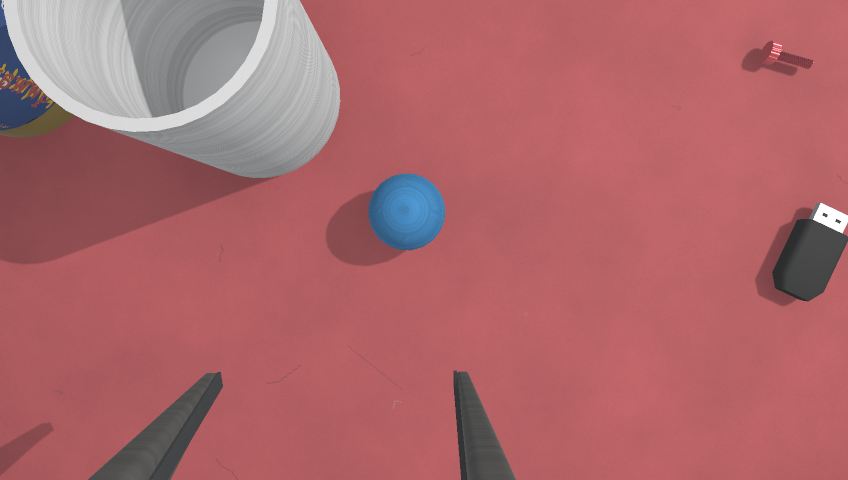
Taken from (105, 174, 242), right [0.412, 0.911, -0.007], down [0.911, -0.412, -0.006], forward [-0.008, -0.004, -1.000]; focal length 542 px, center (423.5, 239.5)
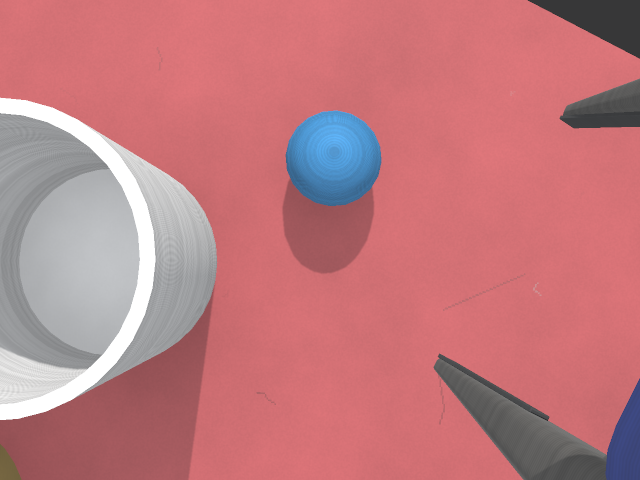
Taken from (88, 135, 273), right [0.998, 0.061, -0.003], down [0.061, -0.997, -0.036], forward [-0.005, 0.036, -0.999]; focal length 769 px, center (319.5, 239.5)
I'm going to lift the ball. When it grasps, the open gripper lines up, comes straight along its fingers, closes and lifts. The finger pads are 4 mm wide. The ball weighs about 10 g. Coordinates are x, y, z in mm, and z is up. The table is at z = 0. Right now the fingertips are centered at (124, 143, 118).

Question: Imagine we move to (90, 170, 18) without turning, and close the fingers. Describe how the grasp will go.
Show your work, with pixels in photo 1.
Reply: Open fingertips: (340, 214) and (468, 213)
Their height above the table: 18 mm
Way in: clear.
The fingers overlap it by 14 mm from their tips.
Width at the pads: 30 mm
Once gripped, the pads press on it about 10° from head-on.
Weight: about 10 g
Center of mass: (406, 211)
The pads can hold that.
Answer: It's held firmly, and lifts cleanly.

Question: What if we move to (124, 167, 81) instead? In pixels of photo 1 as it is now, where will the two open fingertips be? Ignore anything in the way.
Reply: (343, 314) and (522, 313)

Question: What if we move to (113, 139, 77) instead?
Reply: (247, 316) and (421, 314)

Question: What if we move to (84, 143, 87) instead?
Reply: (204, 222) and (389, 221)

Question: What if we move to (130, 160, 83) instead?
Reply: (327, 341) and (507, 340)
